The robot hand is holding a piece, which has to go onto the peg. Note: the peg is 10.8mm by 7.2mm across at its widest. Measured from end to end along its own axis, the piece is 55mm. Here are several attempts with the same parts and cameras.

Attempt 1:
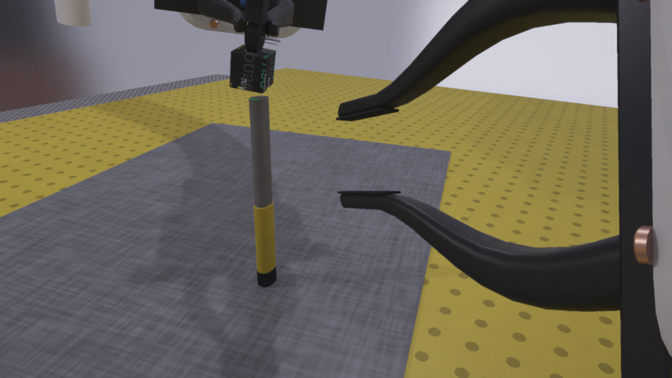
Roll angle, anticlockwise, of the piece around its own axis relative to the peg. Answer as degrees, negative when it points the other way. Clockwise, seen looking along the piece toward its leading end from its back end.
23
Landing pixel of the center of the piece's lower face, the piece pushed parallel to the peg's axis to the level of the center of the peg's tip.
(252, 99)
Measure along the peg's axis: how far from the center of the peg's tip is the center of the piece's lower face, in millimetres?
6.5 mm

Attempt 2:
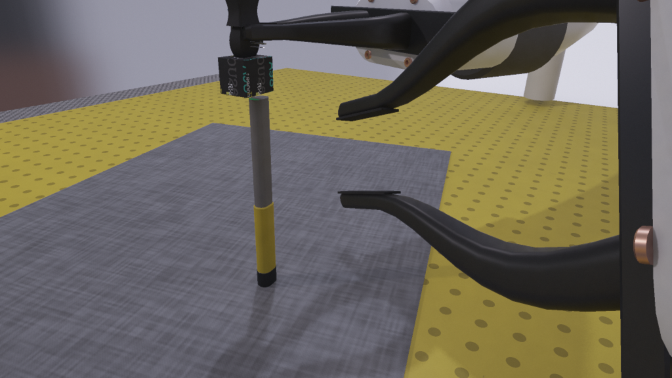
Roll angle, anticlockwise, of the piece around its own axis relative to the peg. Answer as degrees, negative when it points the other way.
-1
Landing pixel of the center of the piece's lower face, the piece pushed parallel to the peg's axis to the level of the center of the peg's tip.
(248, 101)
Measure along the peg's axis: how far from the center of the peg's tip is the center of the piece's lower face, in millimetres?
4.1 mm
